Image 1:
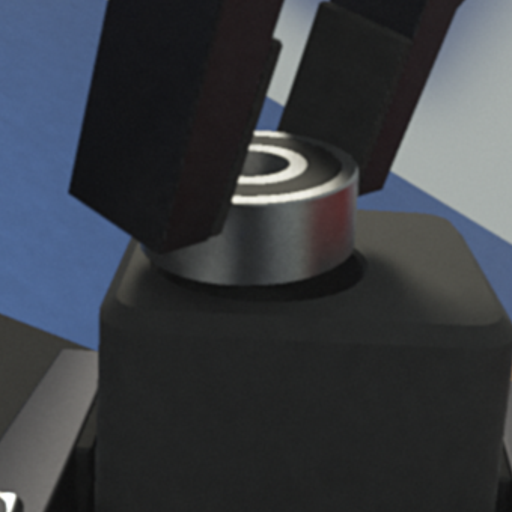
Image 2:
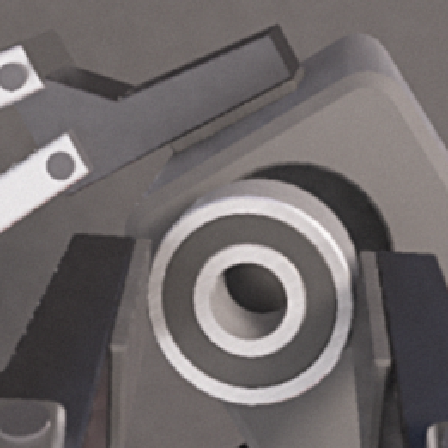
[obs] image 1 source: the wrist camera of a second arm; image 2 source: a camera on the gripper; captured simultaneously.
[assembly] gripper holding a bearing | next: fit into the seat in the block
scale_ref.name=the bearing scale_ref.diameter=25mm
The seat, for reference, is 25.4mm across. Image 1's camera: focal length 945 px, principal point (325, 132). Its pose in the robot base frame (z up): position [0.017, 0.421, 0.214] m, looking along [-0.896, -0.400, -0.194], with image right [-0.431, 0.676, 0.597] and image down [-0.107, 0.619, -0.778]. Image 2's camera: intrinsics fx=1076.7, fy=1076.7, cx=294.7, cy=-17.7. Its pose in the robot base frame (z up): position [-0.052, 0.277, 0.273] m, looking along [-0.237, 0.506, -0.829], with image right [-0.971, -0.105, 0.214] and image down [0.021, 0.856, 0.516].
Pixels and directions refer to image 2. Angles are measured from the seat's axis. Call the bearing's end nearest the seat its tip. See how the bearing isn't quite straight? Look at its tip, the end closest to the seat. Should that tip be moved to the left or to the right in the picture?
Left

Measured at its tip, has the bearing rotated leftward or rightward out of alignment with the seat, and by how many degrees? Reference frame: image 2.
Rightward, 5°

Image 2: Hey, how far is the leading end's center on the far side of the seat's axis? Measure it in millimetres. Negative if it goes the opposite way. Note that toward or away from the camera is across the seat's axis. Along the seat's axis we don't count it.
+1.3

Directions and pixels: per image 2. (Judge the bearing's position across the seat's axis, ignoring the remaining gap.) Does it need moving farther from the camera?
No.
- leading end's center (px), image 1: (248, 236)
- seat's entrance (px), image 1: (260, 258)
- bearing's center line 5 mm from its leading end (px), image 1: (248, 196)
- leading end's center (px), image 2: (260, 276)
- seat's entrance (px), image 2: (293, 262)
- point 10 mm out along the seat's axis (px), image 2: (290, 287)
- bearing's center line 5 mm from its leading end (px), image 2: (254, 289)
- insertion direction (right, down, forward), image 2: [0.03, -0.04, 1.00]
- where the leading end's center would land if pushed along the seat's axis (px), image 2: (262, 267)
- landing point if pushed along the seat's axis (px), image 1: (246, 269)

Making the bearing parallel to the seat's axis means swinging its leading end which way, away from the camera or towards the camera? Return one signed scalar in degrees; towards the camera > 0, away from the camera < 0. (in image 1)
+4

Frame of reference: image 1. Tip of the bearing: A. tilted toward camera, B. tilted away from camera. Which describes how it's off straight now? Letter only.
B
